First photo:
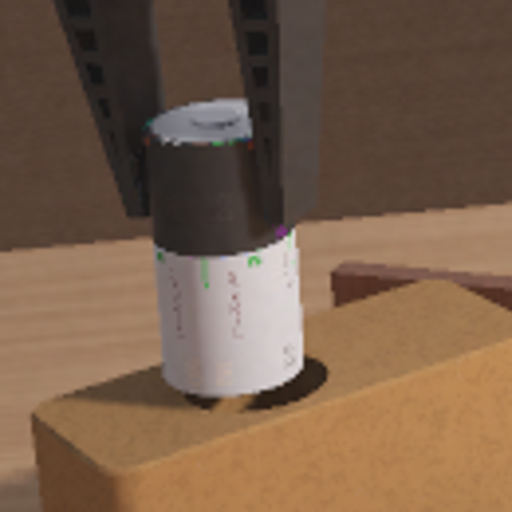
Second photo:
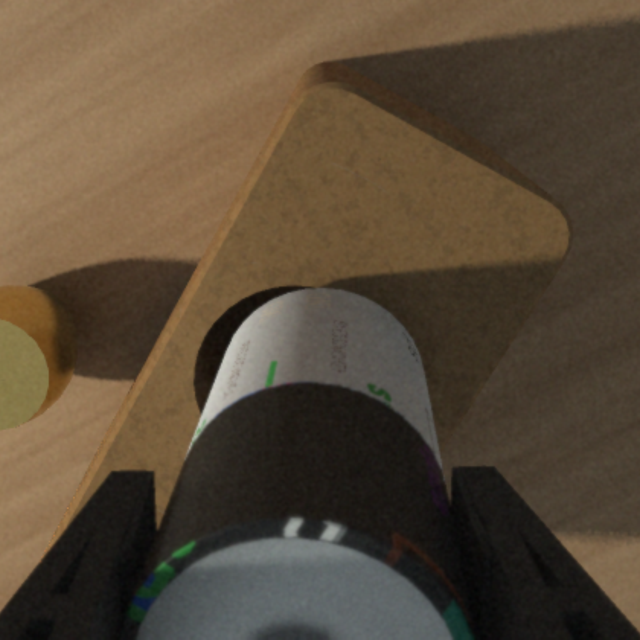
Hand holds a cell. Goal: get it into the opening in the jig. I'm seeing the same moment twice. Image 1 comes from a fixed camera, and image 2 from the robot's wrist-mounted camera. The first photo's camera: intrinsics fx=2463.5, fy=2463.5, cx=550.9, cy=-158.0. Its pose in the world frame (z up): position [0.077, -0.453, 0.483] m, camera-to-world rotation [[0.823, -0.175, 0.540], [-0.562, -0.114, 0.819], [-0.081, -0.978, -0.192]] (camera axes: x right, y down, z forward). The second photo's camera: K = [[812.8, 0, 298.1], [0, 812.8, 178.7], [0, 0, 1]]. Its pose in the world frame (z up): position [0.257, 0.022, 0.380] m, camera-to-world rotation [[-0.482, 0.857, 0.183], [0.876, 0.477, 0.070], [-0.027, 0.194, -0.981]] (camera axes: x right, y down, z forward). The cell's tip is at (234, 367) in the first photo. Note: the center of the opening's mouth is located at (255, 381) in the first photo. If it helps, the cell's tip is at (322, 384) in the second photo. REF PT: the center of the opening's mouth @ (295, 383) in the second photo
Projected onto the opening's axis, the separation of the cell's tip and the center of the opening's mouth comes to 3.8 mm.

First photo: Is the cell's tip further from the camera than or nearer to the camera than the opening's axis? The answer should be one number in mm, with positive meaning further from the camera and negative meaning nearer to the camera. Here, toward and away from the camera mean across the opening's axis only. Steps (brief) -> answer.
The first photo: tip at (234, 367), opening at (255, 381)
The second photo: tip at (322, 384), opening at (295, 383)
Let g be the gap along the axis, d the offset away from the first photo's camera, and s the offset to the right in the first photo
s ≈ -4.6 mm
In the first photo it looks 4.0 mm out along the axis: 0.92 g + 0.38 d = 4.0
In the second photo it looks 4.4 mm across the axis (right is positive): 0.64 d - 0.77 s = 4.4
Solving: g = 3.8 mm, d = 1.3 mm
Answer: +1.3
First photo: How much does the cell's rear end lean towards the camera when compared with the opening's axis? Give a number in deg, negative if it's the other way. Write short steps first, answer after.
If it were straight, the cell would be seen about 68° from end-on
It's seen about 66° from end-on
Its rear end leans 68 - 66 = 2° nearer to the camera, so its tip points further from the camera
Answer: +2
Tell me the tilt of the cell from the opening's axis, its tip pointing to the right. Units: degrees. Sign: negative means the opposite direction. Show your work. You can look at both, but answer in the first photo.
Tip at (234, 367)
50 mm back along its center line: (219, 166)
If it were straight, that would be at (211, 165)
The difference has a component of 7.6 px to the right
At about 4.37 px/mm, that's 7.6 / 4.37 = 1.7 mm
Its rear end leans asin(1.7 / 50) = 2° that way, so its tip points to the left
Answer: -2
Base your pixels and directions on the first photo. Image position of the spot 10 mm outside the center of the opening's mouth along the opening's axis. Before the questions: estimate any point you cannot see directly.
(251, 342)
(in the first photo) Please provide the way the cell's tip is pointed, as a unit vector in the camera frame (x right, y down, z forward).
[0.04, 0.98, 0.21]
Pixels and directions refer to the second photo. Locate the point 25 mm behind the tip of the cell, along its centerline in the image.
(315, 467)
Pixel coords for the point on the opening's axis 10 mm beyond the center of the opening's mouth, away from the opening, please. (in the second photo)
(293, 411)
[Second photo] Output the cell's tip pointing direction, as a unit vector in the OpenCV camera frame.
[0.07, -0.20, 0.98]
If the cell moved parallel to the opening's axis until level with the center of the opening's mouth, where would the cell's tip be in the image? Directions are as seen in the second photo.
(322, 374)
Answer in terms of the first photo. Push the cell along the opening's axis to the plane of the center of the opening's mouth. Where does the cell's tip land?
(235, 382)
